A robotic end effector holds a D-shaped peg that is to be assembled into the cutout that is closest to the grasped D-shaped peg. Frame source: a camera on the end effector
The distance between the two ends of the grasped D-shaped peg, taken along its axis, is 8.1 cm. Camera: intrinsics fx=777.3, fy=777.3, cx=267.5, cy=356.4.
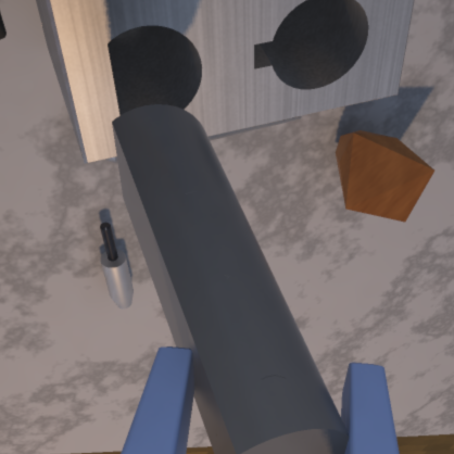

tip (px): [151, 155]
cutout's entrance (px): [147, 78]
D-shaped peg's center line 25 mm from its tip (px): [183, 235]
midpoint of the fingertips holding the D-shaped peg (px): [270, 371]
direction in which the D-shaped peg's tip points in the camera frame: [-0.34, -0.78, 0.53]
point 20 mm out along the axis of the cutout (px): [169, 131]
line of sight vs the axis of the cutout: 37°
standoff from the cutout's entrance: 27.1 mm
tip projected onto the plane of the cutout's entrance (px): [122, 81]

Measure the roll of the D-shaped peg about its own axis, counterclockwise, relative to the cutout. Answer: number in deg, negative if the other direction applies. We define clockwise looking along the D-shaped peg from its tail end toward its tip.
-2

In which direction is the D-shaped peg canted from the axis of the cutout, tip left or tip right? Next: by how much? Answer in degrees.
0°

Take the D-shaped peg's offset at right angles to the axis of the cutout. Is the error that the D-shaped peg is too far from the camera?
No

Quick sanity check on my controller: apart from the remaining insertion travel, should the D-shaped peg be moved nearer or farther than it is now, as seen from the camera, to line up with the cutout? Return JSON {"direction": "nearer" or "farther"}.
{"direction": "farther"}
